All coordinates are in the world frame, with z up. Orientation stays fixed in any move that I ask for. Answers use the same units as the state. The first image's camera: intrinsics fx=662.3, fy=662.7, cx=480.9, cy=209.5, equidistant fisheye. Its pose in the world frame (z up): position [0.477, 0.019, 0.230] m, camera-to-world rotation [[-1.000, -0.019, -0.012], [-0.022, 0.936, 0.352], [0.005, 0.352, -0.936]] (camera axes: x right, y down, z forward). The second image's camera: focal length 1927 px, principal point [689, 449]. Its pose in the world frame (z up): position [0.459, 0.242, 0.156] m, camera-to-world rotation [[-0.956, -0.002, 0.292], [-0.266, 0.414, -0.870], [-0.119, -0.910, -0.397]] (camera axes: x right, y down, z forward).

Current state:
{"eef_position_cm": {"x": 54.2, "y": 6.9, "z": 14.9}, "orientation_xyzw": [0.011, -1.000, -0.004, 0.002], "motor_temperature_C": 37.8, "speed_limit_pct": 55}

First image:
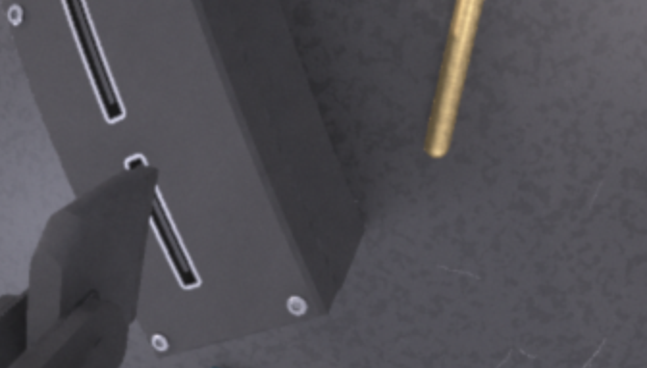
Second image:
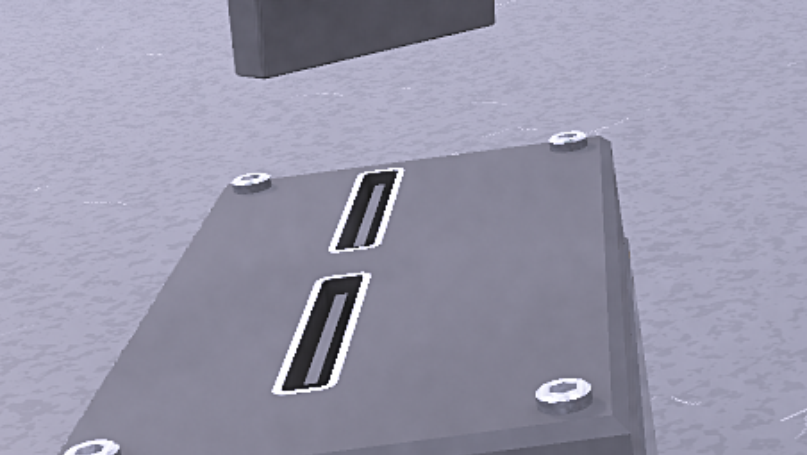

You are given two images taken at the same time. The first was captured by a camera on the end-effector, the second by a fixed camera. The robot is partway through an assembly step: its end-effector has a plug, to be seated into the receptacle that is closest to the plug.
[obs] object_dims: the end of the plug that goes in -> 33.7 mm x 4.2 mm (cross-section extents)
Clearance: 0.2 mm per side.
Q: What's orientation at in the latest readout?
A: [0.011, -1.000, -0.004, 0.002]

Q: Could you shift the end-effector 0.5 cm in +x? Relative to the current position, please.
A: {"x": 0.5, "y": 0.0, "z": 0.0}

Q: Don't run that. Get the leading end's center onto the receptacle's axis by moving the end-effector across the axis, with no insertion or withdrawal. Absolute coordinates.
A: {"x": 55.0, "y": 7.5, "z": 14.9}
